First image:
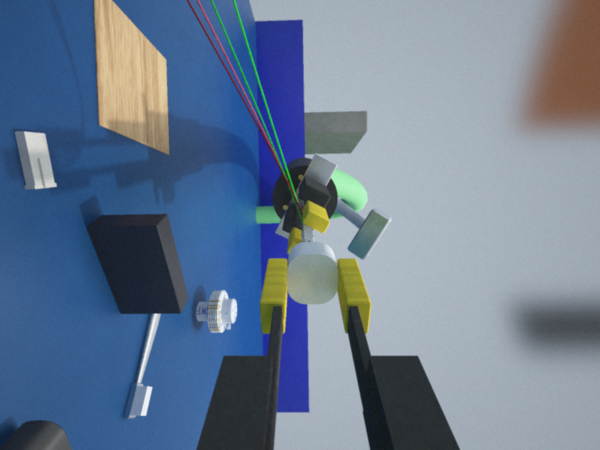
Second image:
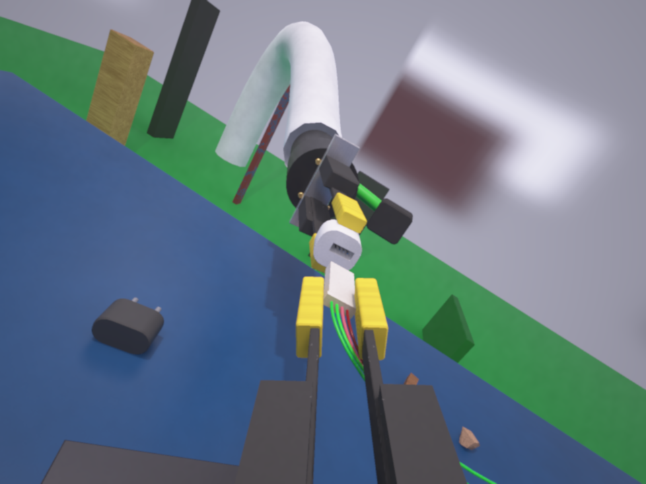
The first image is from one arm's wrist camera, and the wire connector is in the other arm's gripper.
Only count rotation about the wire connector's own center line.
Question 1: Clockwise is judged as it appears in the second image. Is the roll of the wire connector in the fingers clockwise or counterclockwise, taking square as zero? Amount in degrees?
clockwise, 29.7°
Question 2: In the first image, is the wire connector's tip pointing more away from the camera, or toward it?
toward
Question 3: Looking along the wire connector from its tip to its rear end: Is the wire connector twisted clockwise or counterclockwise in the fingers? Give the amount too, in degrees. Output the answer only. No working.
counterclockwise, 29.7°
